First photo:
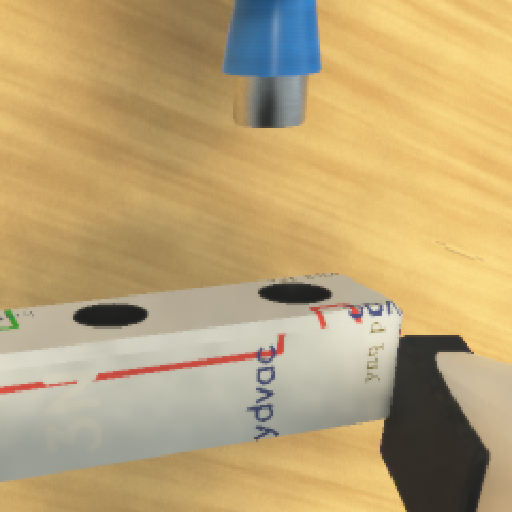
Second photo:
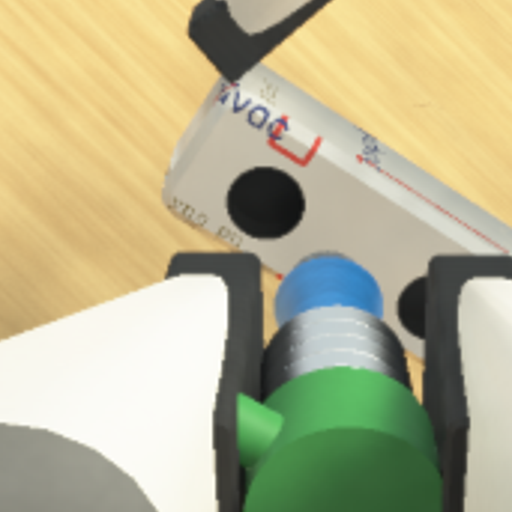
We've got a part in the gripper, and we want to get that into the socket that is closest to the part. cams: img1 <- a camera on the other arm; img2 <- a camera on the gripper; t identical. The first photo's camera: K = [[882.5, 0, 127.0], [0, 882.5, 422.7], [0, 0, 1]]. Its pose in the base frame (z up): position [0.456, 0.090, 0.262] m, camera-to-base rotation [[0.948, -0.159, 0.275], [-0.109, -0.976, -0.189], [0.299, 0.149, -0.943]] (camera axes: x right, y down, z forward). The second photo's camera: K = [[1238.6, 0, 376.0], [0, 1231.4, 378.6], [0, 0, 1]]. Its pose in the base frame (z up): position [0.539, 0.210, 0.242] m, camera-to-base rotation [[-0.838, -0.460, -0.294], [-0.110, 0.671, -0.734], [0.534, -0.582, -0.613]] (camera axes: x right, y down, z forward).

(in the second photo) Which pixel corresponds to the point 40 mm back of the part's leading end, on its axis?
(343, 480)

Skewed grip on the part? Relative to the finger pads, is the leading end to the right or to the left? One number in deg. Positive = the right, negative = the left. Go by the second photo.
-3

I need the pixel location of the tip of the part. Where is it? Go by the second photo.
(326, 286)

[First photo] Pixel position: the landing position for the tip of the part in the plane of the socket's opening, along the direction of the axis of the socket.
(261, 306)

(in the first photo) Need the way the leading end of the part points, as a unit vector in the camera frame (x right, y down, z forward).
[0.03, 0.88, 0.47]

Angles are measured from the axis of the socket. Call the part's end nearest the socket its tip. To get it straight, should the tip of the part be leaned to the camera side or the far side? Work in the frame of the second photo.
Lean it 2° to the camera side.

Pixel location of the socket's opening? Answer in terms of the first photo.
(294, 292)

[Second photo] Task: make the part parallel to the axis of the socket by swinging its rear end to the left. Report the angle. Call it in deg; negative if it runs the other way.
2

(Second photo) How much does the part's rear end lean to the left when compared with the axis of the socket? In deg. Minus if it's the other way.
-2

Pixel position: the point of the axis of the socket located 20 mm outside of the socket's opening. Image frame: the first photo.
(302, 142)

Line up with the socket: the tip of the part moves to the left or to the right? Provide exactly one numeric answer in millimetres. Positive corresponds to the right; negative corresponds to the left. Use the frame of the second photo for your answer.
-7.8

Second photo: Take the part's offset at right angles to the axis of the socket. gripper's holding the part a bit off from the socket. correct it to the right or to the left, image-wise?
to the left

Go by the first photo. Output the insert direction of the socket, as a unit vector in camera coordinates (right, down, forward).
[0.03, 0.90, 0.43]

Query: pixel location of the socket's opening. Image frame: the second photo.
(265, 203)

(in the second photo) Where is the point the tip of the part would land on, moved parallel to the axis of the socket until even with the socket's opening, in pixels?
(327, 207)

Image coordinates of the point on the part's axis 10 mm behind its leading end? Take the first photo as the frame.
(273, 31)

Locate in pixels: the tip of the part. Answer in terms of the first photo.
(269, 122)

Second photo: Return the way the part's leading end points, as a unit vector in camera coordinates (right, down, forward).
[-0.07, -0.47, 0.88]
